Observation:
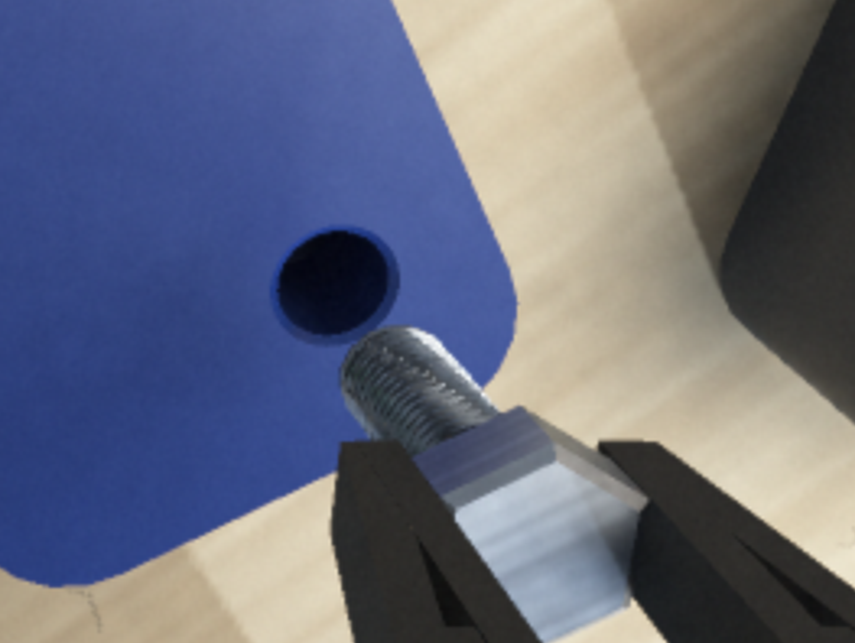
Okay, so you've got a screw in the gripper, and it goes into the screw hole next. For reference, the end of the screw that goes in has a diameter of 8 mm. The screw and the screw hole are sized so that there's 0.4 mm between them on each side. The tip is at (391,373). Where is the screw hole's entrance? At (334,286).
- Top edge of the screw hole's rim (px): (341,233)
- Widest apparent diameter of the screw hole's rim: 115 px
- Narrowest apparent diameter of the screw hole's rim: 101 px
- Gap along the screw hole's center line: 17.9 mm
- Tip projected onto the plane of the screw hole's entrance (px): (332,290)
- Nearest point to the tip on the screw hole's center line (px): (395,369)
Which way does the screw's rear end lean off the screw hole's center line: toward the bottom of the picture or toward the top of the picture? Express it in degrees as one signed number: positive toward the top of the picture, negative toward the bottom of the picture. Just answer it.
2
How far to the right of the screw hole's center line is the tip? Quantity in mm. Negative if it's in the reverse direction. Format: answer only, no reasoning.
-0.2
